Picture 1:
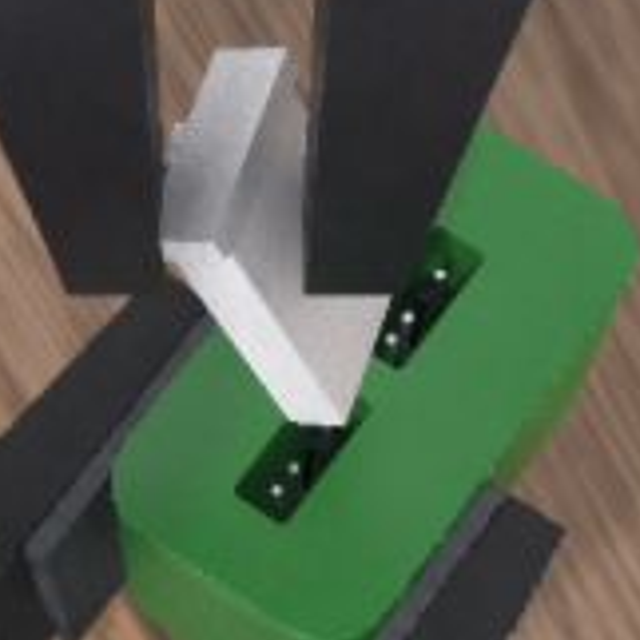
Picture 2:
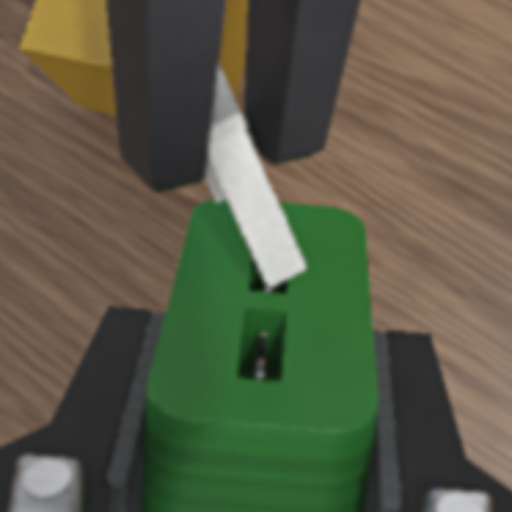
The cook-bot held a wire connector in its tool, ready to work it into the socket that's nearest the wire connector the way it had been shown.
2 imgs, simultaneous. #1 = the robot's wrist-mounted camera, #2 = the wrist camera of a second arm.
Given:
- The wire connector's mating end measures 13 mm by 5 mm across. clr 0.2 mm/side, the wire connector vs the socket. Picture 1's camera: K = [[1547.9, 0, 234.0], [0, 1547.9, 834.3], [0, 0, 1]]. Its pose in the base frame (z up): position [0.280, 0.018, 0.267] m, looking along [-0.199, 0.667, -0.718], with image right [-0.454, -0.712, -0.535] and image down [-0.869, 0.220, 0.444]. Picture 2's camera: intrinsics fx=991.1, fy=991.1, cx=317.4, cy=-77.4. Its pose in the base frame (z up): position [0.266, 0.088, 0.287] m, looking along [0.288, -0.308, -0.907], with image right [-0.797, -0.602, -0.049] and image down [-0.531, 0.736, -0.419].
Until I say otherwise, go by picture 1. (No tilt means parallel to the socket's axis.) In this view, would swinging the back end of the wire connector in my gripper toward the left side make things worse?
Yes
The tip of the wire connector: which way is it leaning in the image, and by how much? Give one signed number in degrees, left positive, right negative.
-25.5°
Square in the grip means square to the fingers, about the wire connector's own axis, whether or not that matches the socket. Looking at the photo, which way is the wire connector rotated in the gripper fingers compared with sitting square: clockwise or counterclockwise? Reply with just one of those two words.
clockwise
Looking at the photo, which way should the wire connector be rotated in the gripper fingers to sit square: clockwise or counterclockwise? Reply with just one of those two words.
counterclockwise
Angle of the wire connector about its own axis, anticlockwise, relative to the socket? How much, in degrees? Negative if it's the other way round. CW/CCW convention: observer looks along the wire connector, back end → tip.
15.8
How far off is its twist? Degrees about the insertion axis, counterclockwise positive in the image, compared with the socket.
+15.8
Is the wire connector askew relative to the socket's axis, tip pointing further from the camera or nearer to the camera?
nearer
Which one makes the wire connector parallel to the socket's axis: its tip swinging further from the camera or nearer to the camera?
further
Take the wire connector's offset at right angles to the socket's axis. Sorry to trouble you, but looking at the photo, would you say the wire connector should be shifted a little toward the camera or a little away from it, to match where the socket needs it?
toward
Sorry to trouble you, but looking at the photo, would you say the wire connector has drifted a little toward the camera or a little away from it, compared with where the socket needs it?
away
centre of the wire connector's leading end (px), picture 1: (344, 351)
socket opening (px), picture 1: (303, 448)
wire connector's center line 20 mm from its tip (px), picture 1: (234, 177)
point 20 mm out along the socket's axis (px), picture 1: (315, 319)
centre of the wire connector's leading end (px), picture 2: (275, 248)
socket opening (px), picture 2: (262, 343)
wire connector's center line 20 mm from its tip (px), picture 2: (216, 117)
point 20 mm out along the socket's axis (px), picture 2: (276, 193)
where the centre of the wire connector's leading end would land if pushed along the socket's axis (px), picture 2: (269, 323)
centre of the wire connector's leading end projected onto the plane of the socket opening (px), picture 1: (335, 416)
